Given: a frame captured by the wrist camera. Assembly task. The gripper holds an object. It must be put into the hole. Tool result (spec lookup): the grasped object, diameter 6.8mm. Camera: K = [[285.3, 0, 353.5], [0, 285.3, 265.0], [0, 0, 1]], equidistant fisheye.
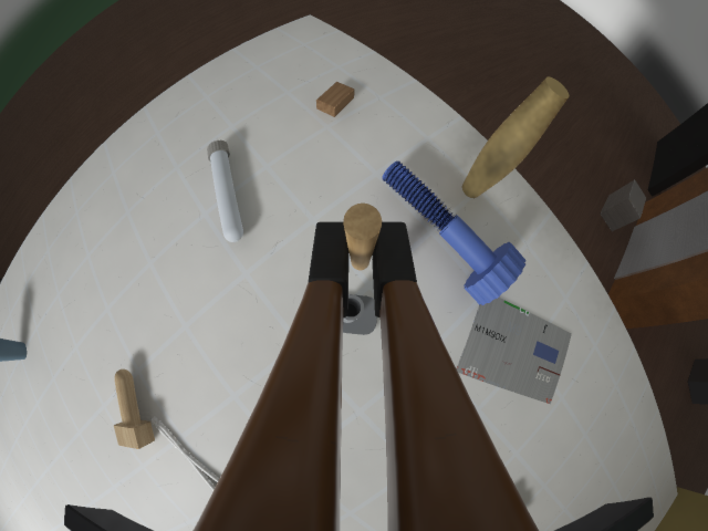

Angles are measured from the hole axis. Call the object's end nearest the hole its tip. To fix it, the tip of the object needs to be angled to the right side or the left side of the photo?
It needs to be angled to the left side.
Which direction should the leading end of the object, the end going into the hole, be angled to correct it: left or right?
left
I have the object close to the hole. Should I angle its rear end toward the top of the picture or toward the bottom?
Top
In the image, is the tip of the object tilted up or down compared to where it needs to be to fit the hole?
up
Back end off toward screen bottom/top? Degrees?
Toward screen bottom, 6°
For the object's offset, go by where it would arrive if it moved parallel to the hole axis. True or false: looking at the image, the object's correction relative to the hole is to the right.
False
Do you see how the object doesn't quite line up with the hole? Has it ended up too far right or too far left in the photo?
It's ended up too far right.
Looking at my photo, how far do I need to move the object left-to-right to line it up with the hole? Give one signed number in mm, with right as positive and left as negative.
-2.8 mm
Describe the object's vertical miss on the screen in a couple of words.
Too far up
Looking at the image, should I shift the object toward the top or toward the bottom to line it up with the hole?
Shift it toward the bottom of the image.
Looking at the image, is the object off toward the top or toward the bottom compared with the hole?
It's off toward the top of the image.
